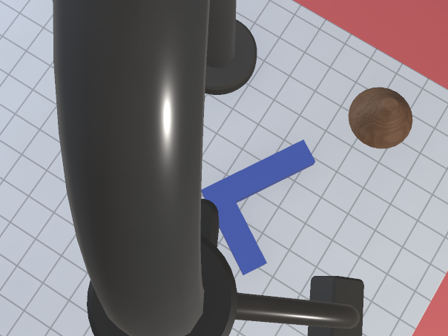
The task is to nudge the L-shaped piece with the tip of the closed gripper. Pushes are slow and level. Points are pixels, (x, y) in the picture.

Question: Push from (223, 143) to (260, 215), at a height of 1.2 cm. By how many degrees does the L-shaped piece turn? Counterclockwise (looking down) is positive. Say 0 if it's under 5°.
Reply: 0
